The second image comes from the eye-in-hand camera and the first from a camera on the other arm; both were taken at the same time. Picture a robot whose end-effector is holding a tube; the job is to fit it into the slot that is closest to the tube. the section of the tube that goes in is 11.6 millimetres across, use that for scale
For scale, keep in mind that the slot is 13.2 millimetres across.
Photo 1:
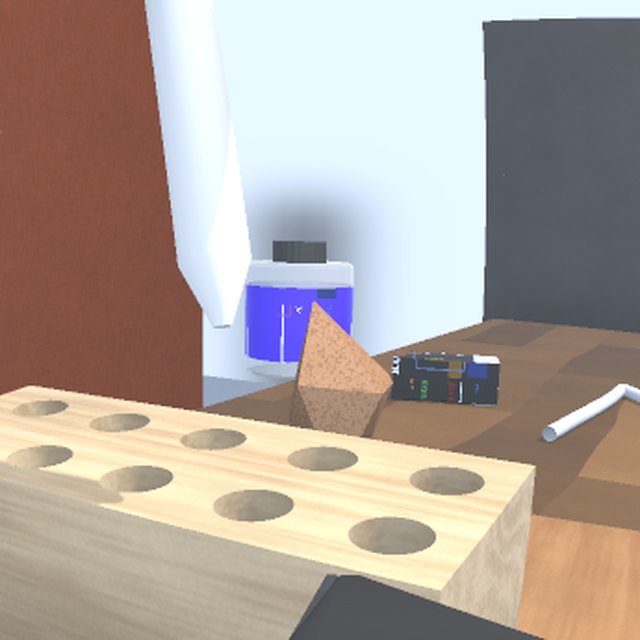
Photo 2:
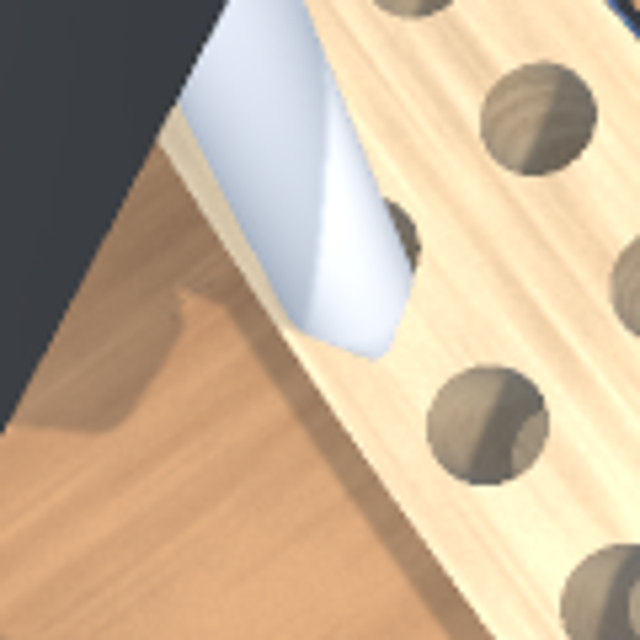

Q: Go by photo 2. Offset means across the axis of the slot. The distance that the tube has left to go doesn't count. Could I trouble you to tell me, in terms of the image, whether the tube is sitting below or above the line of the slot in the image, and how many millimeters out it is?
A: Above, 3 mm

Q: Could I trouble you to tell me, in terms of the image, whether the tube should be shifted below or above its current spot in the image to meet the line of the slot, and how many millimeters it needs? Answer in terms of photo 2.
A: Below, 3 mm

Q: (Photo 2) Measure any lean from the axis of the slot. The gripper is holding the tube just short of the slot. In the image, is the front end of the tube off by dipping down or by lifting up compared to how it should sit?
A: down

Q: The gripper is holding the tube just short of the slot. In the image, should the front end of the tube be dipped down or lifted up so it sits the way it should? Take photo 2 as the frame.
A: up

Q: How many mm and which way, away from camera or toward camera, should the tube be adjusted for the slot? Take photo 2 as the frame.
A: 4 mm toward the camera.

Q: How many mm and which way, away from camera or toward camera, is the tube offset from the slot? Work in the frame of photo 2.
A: 4 mm away from the camera.

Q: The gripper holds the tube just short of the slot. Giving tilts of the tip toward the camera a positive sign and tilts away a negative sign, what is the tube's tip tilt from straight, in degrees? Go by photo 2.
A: +6°

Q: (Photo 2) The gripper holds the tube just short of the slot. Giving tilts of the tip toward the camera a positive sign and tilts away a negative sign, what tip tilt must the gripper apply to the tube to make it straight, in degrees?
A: -6°
